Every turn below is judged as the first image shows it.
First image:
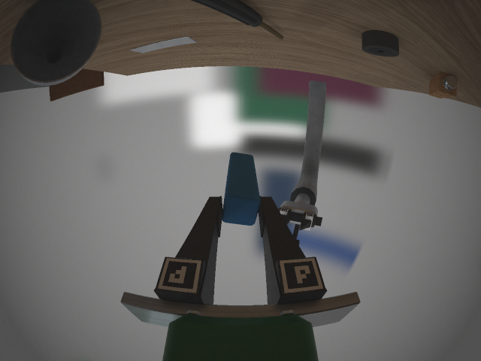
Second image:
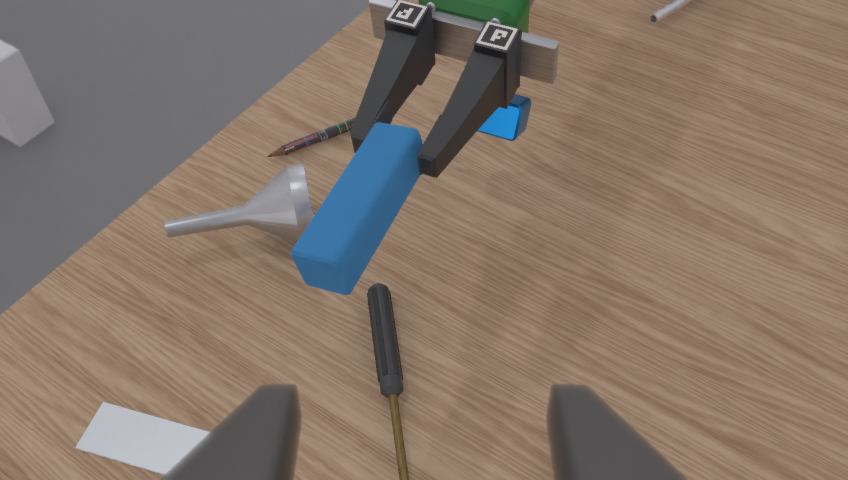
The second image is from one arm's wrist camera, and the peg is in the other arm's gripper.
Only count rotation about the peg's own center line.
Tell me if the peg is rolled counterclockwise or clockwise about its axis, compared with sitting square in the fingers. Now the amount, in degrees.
Clockwise, 9°
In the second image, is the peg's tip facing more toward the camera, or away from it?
Toward
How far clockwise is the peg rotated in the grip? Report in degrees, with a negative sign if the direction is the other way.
9
